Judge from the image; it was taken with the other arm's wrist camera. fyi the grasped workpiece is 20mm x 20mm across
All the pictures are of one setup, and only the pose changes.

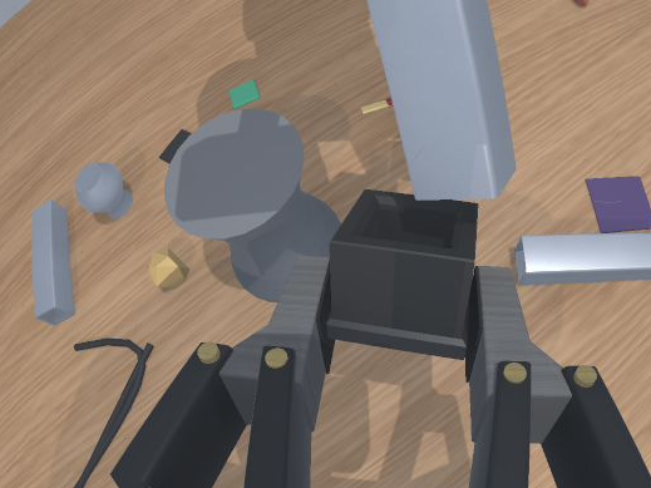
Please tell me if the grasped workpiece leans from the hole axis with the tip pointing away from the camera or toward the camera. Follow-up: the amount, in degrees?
toward, 1°
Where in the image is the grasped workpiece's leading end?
(467, 183)
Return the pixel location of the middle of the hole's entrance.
(412, 219)

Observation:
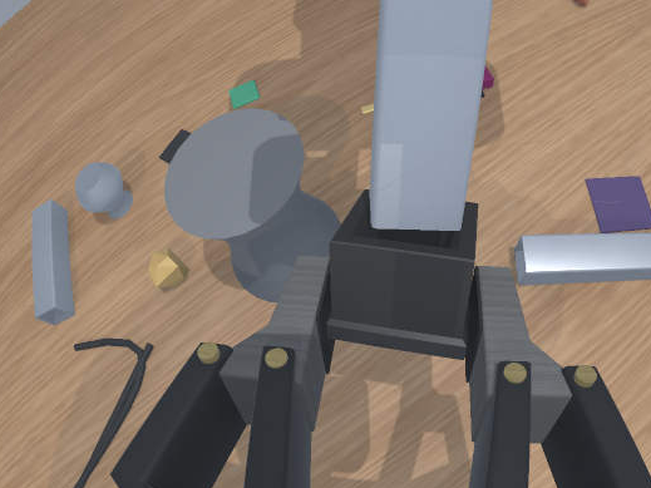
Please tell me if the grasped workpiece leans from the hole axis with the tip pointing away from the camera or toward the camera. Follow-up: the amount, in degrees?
away, 2°
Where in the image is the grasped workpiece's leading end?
(412, 209)
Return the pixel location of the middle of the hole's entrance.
(412, 219)

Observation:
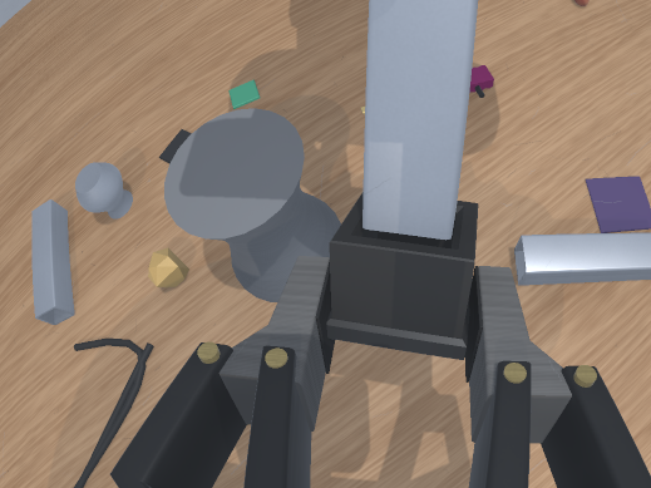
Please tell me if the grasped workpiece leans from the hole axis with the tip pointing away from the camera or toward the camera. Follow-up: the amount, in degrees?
0°
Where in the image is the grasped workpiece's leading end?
(412, 215)
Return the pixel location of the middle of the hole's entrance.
(412, 219)

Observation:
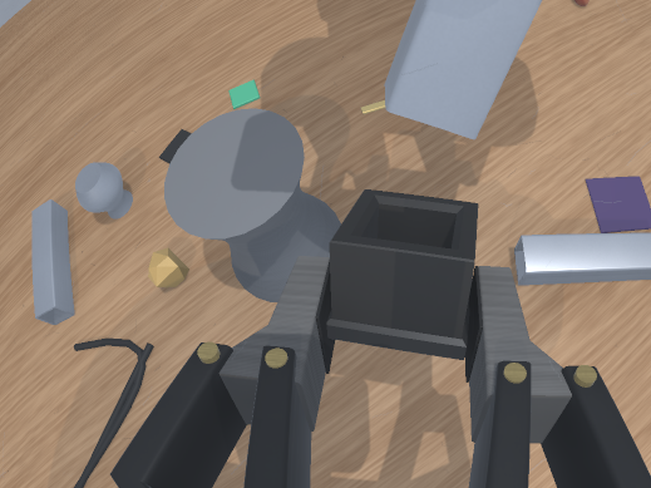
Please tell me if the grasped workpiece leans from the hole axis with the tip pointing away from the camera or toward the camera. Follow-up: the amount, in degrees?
away, 7°
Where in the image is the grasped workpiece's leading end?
(428, 108)
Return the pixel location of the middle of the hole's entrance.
(412, 219)
